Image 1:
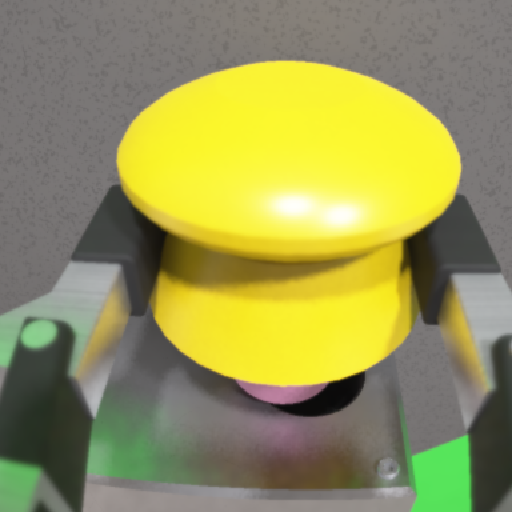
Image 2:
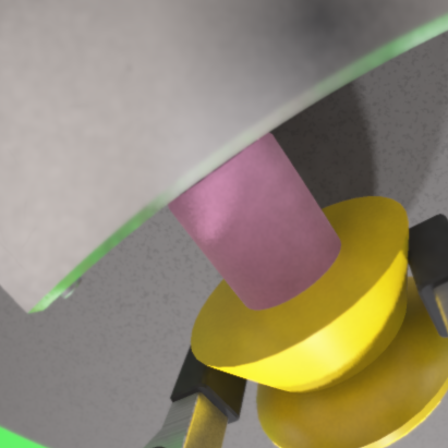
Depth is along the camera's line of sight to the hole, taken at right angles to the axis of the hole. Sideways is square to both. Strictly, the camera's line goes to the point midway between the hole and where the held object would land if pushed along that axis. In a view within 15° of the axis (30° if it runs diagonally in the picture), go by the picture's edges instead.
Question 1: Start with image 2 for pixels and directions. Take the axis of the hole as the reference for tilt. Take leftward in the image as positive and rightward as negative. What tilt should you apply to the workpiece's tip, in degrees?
2°
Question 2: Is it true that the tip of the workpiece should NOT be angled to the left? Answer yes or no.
no
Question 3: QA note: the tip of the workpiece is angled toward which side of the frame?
Right
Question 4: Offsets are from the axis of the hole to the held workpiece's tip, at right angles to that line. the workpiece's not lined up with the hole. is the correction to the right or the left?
to the left
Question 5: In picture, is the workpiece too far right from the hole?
Yes
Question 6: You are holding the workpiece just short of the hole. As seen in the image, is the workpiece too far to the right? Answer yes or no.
Yes
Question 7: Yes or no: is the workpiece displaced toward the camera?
Yes
